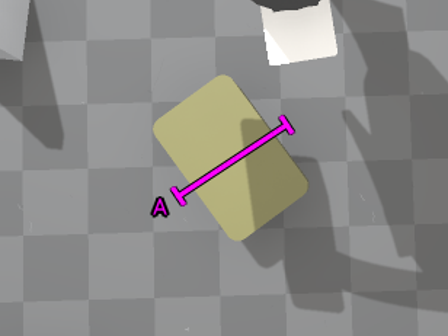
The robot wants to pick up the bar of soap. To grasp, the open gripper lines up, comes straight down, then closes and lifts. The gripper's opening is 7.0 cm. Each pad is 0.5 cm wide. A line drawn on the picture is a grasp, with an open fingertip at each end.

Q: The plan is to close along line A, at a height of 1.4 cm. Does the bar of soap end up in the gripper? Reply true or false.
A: true
